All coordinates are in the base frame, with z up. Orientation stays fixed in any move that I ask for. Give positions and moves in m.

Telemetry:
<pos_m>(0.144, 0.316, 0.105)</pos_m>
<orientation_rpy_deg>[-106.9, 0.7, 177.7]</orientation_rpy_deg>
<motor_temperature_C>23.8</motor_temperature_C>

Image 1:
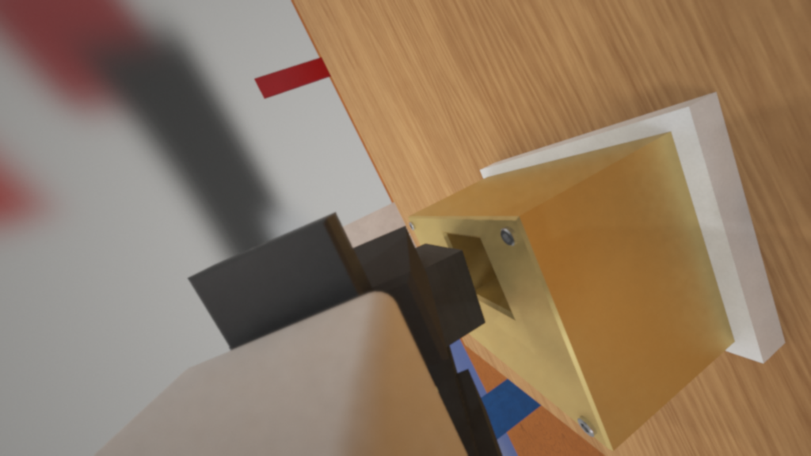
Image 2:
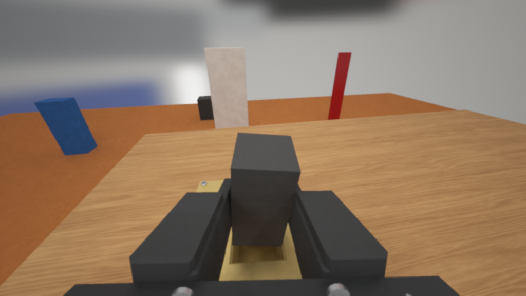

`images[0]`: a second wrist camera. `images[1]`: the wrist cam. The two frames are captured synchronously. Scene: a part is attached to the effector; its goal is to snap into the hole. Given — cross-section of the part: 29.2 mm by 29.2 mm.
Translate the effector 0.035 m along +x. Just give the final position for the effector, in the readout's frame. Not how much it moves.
(0.179, 0.316, 0.105)
